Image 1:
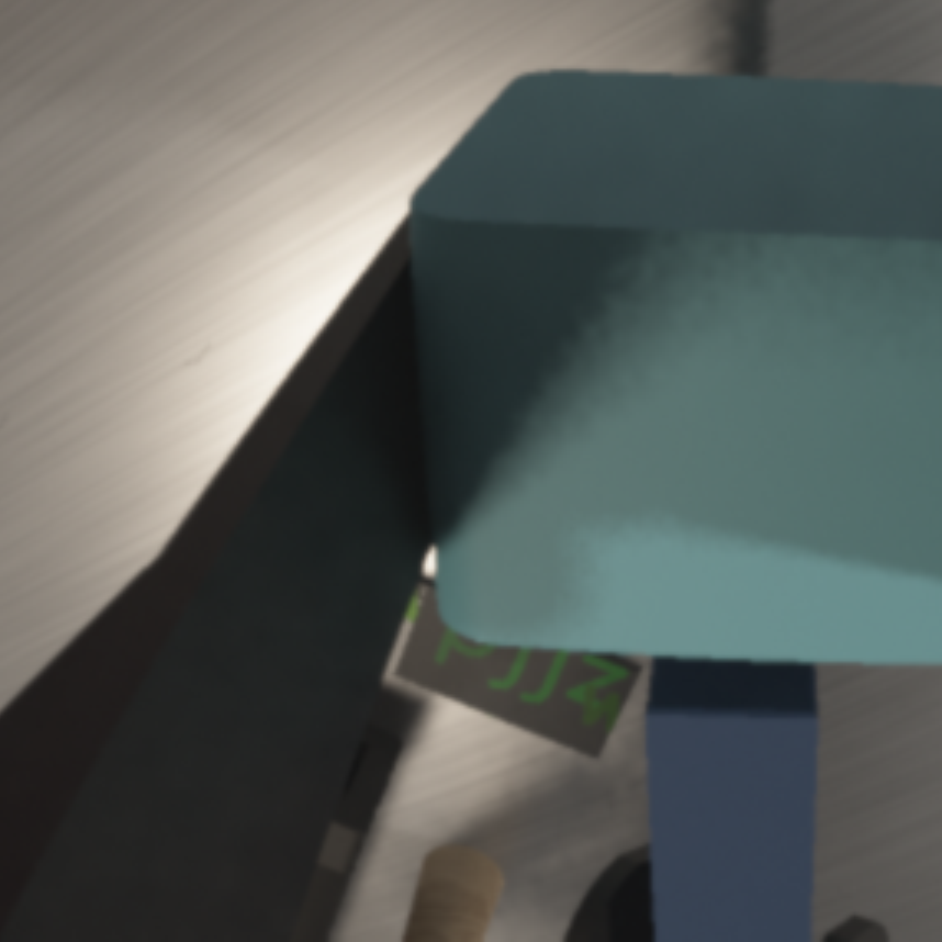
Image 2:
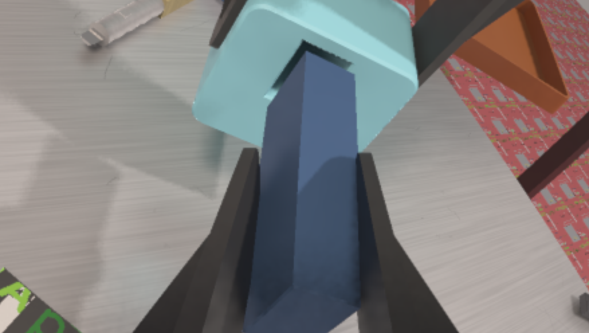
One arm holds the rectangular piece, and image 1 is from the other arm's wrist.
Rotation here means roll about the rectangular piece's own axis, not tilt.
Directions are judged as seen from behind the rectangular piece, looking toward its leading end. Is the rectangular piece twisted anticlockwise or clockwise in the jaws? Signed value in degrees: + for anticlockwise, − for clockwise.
-28
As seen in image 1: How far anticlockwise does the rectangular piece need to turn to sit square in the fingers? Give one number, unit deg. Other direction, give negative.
-28
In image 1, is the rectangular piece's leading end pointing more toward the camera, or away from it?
toward
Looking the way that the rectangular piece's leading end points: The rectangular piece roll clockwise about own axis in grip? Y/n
yes
